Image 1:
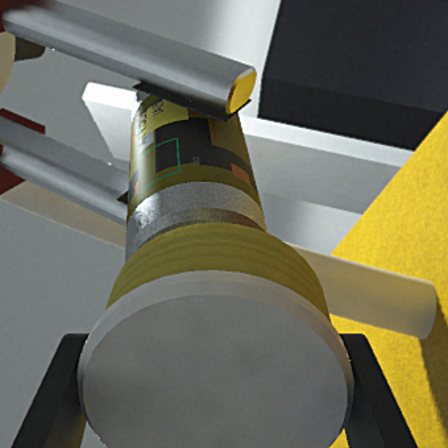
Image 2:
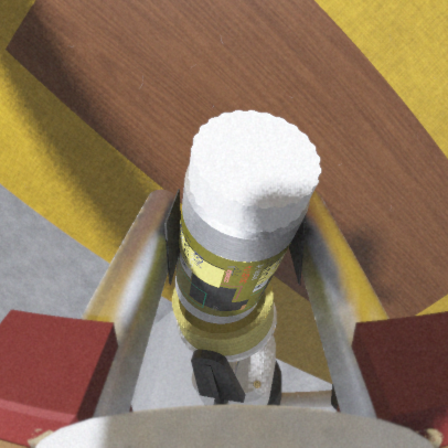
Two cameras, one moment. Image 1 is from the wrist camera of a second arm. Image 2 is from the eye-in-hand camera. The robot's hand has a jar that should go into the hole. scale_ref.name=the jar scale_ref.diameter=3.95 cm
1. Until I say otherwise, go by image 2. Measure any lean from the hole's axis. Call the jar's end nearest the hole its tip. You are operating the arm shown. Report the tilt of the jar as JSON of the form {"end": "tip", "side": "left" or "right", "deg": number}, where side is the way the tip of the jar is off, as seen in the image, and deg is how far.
{"end": "tip", "side": "left", "deg": 12}
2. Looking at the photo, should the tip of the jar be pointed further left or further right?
It should be pointed further right.
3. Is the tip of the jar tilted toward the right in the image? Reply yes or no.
no
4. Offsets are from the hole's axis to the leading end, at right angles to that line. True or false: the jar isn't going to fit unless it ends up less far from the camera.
False
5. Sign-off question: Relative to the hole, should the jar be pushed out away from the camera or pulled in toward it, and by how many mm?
Out away from the camera, 5 mm
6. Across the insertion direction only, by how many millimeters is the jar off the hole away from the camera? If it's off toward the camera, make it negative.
-5 mm
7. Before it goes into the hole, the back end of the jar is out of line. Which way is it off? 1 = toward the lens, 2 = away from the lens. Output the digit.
1
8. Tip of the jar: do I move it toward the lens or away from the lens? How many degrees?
Toward the lens, 14°
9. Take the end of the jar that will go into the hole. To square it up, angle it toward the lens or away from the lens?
Toward the lens
